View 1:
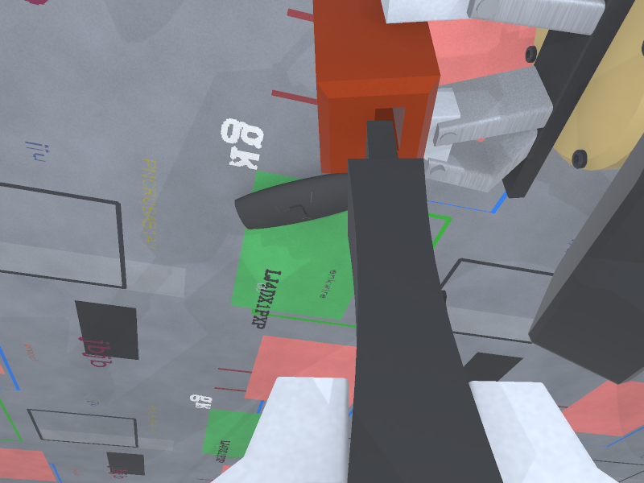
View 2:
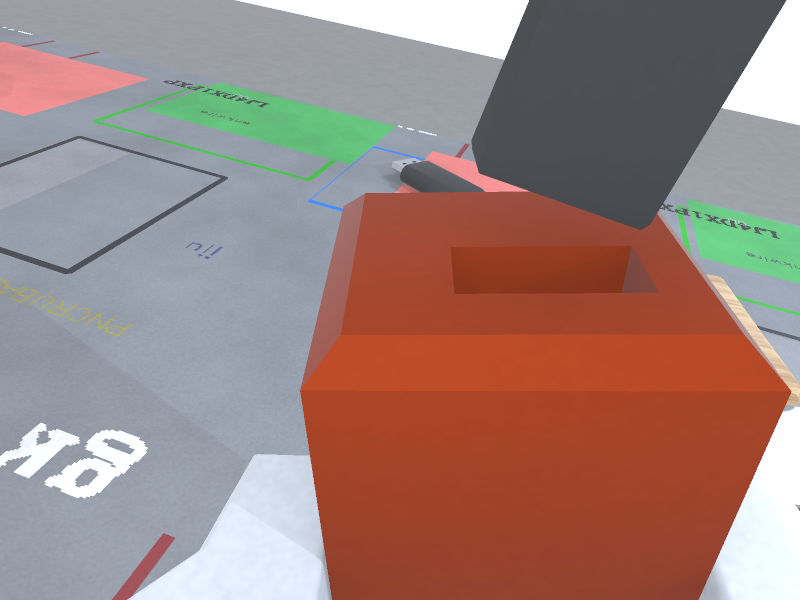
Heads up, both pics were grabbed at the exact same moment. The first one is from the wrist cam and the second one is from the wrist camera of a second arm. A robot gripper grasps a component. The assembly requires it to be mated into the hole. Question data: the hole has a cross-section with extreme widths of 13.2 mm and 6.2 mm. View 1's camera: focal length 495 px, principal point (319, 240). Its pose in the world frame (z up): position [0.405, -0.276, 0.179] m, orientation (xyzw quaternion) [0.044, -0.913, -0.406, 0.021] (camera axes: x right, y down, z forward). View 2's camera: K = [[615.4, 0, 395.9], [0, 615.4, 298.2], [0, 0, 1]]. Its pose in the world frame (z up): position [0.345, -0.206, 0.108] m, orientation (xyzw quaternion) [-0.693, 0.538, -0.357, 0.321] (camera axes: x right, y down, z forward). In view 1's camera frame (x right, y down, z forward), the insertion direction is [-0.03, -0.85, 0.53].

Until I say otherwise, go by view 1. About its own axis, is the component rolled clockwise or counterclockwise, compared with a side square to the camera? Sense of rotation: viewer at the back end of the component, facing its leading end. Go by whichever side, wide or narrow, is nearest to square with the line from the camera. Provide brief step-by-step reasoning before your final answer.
Across its leading end, its midline runs from (366, 146) to (389, 146)
Square to the camera, that would run from (366, 147) to (389, 144)
So it's rolled about 7° clockwise
=> Clockwise
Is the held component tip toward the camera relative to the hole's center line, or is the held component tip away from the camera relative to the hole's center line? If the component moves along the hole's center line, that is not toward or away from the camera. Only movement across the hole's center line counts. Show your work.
View 1: leading end at (378, 146), hole at (387, 130)
View 2: leading end at (553, 188), hole at (547, 268)
Let g be the gap along the axis, d the offset away from view 1's camera, and s the offset to the right in view 1
s ≈ -2.5 mm
In view 1 it looks 2.9 mm out along the axis: 0.72 g + 0.69 d + 0.01 s = 2.9
In view 2 it looks 5.4 mm out along the axis: 0.86 g - 0.2 d - 0.47 s = 5.4
Solving: g = 4.7 mm, d = -0.7 mm
=> Toward
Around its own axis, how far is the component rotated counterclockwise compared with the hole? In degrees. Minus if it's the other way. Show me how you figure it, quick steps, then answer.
Across its leading end, its midline runs from (366, 146) to (389, 146)
Matched to the hole, that would run from (366, 146) to (389, 146)
So it's rolled about 0°
=> 0
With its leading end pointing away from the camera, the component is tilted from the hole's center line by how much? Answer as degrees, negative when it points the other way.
+21
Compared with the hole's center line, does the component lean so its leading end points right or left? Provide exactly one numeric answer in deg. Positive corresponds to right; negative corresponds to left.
0
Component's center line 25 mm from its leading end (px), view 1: (384, 211)
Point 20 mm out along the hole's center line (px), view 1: (398, 204)
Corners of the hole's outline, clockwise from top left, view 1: (375, 108), (405, 107), (399, 150), (372, 151)
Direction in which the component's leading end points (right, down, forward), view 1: [0.05, -0.61, 0.79]
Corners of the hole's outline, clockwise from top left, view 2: (450, 247), (631, 245), (659, 292), (454, 293)
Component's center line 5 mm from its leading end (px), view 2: (588, 119)
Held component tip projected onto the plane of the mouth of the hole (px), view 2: (546, 249)
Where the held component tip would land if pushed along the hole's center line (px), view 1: (376, 130)
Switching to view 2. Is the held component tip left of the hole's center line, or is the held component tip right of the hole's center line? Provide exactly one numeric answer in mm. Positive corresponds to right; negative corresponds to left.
-0.3
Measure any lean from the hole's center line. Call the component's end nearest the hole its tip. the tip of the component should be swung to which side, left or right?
right
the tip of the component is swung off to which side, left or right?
left
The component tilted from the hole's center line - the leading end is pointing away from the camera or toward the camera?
Toward
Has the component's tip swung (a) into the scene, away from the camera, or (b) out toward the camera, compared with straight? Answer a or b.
b
